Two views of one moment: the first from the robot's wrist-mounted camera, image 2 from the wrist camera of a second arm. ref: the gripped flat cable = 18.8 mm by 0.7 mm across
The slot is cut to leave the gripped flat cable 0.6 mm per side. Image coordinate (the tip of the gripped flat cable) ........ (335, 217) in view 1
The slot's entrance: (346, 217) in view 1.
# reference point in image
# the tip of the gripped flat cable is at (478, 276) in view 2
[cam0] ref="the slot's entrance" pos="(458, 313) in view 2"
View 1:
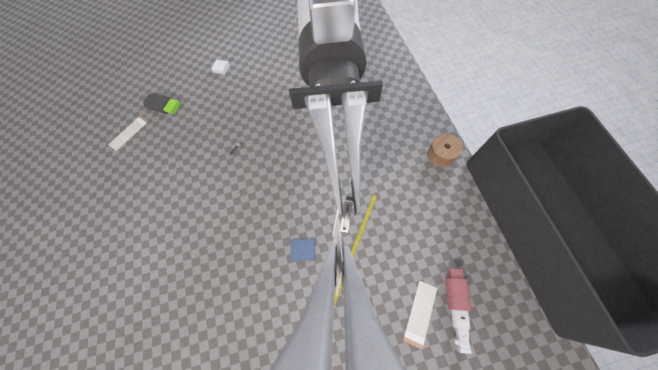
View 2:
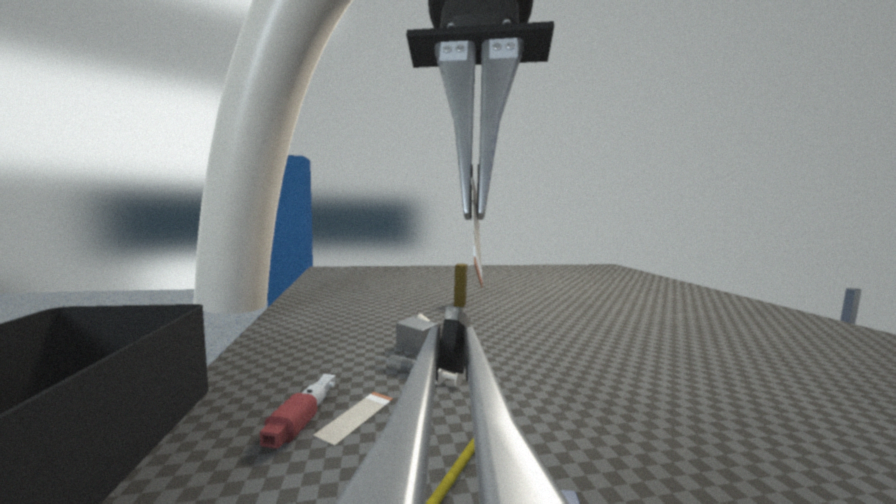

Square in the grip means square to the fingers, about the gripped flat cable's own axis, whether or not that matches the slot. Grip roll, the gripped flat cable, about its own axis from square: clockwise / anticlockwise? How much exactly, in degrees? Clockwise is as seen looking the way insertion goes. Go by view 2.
9 degrees clockwise
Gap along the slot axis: 16.5 mm
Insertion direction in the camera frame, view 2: [-0.15, 0.92, -0.35]
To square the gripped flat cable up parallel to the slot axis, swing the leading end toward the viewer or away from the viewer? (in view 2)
Away
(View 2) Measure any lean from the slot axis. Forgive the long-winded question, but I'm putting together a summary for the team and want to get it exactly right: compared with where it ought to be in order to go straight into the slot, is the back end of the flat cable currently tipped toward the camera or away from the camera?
Away
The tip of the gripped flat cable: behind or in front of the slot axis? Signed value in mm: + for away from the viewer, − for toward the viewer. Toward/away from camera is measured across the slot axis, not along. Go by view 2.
-4.1
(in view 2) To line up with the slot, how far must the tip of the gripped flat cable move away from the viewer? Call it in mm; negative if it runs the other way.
4.1
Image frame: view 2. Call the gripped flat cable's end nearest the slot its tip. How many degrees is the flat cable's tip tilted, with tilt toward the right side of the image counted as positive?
7°
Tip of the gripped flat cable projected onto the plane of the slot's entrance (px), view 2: (474, 313)
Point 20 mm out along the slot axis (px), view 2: (464, 270)
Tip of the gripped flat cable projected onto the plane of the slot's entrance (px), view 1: (337, 212)
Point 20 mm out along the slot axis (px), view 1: (344, 224)
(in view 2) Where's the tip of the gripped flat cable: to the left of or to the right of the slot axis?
Right
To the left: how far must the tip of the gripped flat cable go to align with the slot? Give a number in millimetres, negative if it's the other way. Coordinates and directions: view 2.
6.4
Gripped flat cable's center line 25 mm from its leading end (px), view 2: (476, 233)
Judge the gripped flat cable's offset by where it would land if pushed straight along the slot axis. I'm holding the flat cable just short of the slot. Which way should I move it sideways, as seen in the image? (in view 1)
Right.
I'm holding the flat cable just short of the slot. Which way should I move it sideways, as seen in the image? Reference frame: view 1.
Right.
